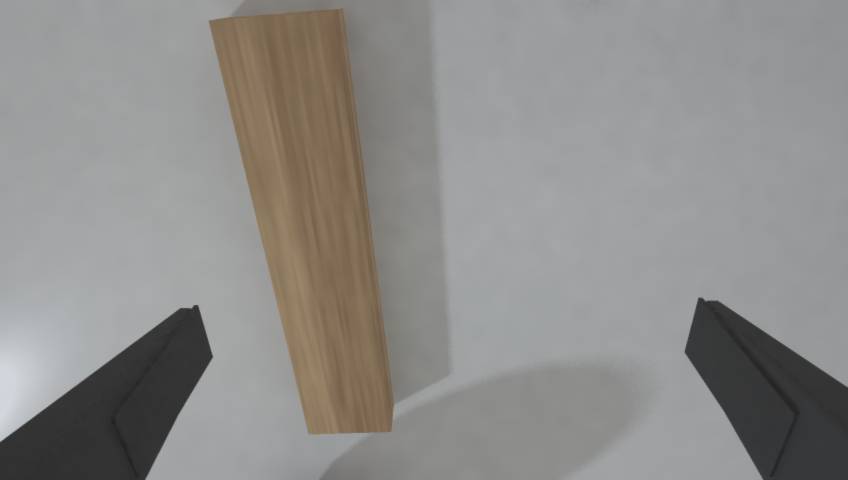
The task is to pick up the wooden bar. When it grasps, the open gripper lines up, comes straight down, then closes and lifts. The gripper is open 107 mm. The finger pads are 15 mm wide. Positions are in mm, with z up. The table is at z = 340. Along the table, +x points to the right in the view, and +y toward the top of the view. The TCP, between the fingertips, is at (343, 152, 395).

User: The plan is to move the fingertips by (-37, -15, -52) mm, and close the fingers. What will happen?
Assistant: It's held firmly, and lifts cleanly.
